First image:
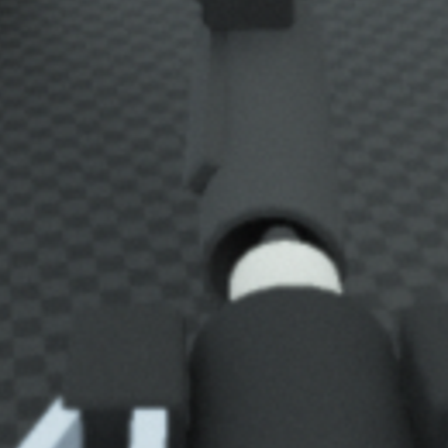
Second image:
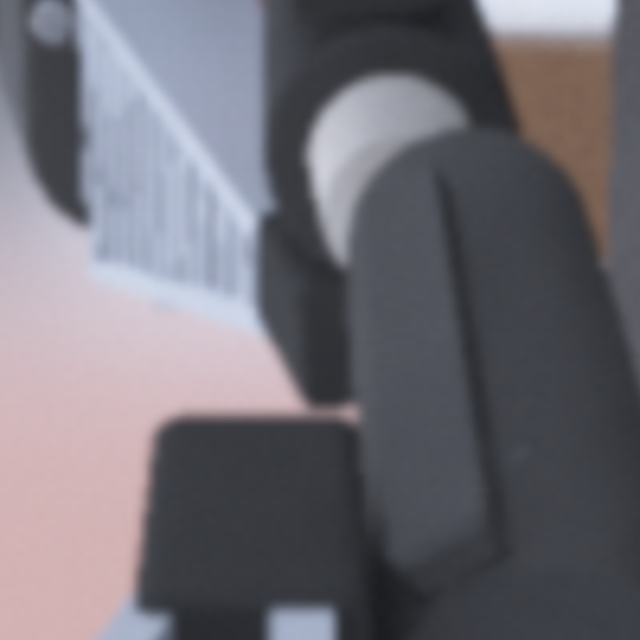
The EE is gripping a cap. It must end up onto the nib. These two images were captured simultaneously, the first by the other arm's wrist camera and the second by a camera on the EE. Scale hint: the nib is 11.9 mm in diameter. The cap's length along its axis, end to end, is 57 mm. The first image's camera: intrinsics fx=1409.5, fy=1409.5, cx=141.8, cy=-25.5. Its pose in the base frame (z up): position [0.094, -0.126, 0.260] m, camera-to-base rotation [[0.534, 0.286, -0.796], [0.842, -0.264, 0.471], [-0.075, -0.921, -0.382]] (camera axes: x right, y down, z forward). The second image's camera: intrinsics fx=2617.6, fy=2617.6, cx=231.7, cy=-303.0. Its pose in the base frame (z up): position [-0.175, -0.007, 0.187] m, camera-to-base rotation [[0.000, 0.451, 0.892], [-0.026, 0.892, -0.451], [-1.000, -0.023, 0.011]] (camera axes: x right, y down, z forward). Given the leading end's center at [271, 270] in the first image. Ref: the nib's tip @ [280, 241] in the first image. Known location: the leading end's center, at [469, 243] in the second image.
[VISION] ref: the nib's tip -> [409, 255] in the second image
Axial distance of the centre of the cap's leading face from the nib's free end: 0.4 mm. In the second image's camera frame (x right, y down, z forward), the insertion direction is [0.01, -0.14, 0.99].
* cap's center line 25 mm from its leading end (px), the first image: [269, 150]
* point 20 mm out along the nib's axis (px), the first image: [271, 147]
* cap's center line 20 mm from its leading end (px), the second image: [492, 376]
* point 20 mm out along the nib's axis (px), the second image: [428, 378]
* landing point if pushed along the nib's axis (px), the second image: [469, 241]
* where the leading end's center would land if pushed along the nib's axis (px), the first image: [272, 272]
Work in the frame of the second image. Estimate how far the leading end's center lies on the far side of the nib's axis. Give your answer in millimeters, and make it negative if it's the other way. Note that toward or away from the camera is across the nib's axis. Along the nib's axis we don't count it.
-0.2
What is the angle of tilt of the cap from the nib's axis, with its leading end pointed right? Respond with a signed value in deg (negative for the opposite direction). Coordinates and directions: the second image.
1.0
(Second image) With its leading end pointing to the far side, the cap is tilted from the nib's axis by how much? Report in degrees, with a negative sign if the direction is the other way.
-1.8
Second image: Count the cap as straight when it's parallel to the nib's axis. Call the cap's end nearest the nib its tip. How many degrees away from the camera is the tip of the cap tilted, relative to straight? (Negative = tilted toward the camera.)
-1.8°
